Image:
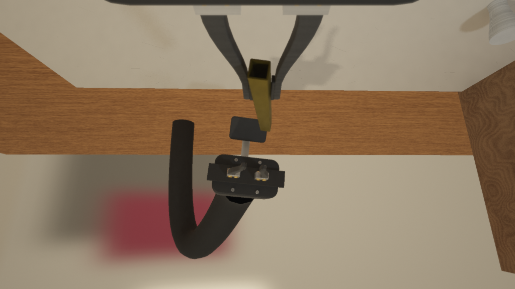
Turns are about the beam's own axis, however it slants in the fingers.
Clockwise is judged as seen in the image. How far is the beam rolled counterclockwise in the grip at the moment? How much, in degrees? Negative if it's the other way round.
-9
